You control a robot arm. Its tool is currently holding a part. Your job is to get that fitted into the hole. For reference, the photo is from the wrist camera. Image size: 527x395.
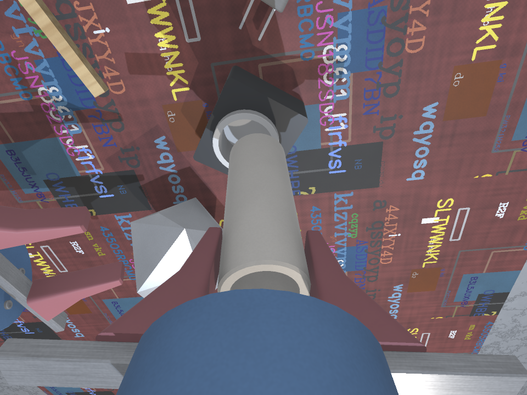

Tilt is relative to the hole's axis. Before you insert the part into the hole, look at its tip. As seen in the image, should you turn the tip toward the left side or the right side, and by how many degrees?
The right side, 4 degrees
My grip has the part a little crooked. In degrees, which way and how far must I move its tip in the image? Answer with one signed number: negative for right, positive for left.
-4°
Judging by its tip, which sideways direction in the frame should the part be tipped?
Right
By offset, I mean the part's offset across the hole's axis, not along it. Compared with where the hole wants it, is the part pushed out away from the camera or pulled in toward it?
Pushed out
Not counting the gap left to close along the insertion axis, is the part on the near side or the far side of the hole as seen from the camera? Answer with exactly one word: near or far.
far
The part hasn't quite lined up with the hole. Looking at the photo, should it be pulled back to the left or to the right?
It should be pulled back to the left.
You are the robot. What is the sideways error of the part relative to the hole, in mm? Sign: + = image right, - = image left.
+8 mm
